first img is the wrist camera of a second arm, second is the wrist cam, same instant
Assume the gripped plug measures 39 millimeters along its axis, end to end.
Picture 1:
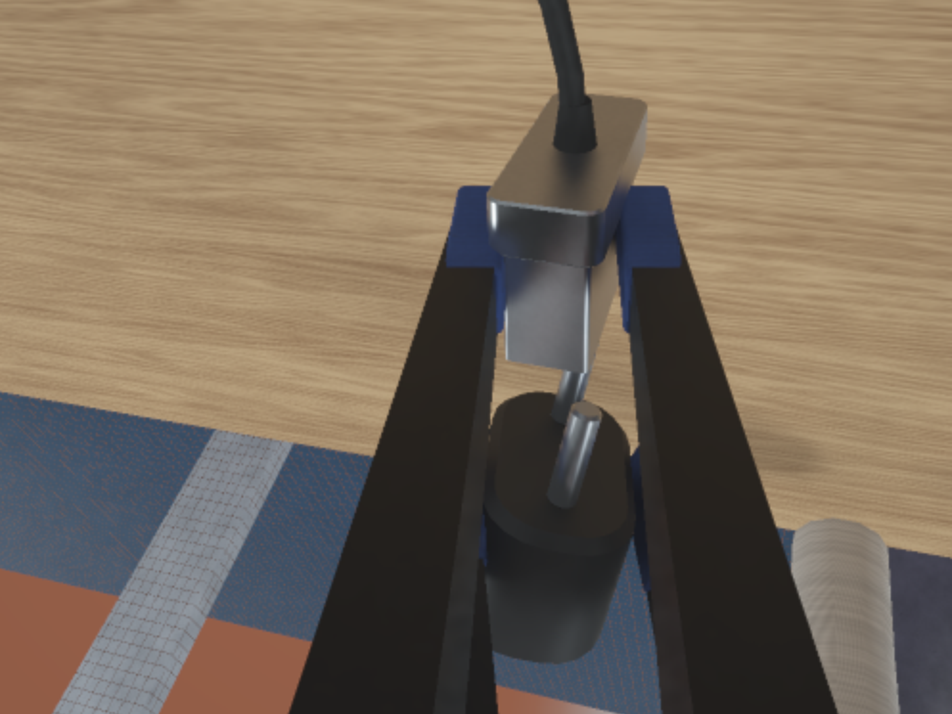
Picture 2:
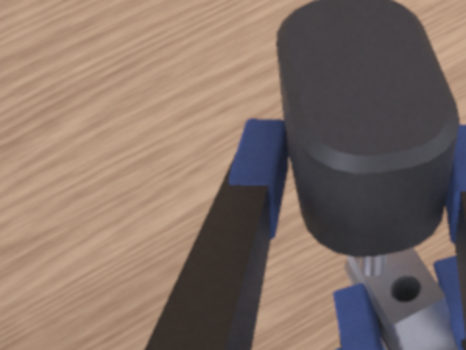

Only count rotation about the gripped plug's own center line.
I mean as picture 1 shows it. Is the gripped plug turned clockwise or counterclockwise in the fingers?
clockwise

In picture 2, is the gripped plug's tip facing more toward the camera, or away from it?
away
